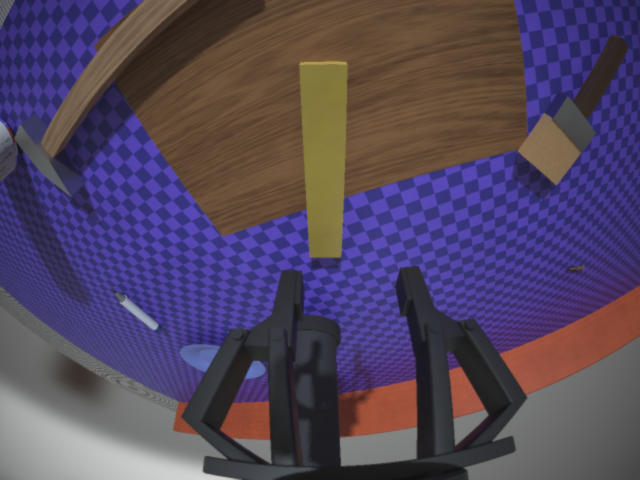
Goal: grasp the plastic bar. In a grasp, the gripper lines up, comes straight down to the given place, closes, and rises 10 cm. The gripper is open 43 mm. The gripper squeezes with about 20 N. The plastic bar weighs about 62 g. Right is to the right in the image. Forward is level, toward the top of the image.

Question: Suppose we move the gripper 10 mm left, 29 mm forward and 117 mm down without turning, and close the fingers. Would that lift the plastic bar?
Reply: Yes.

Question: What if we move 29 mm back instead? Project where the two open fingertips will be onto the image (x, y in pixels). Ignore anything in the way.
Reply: (305, 314) and (386, 311)

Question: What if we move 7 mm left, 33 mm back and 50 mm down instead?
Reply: (298, 251) and (363, 249)
